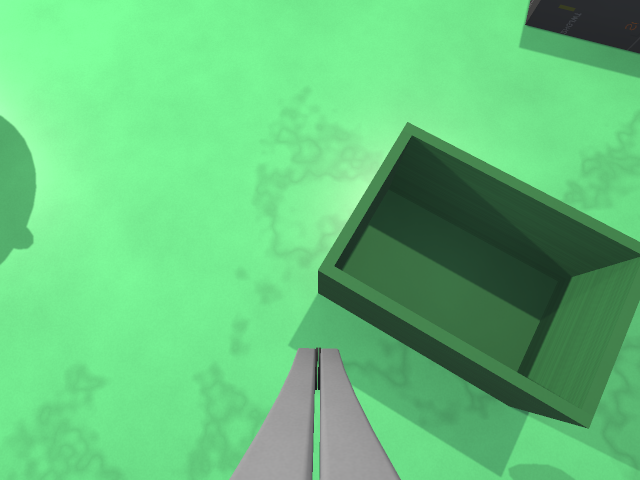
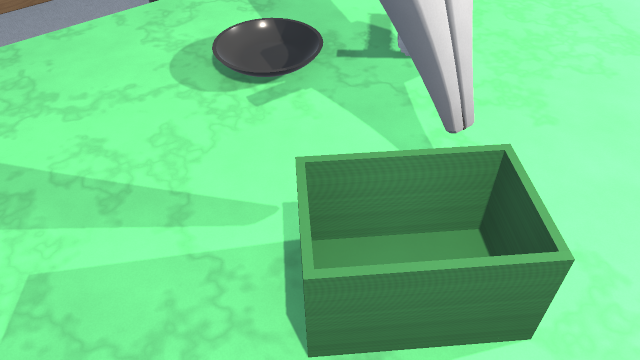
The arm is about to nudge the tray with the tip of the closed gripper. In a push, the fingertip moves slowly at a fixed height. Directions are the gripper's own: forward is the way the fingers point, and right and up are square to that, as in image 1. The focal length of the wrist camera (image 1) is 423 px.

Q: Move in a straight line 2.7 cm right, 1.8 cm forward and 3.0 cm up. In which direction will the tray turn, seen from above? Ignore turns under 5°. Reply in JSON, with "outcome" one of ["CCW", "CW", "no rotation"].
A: {"outcome": "CW"}

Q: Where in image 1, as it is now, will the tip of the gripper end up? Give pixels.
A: [394, 256]

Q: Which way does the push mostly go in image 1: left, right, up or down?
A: up

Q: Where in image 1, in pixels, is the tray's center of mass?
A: [458, 277]

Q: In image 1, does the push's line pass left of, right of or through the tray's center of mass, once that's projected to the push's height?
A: Left of it

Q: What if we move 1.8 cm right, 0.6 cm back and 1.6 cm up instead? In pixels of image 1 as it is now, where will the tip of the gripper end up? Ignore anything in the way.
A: [374, 322]
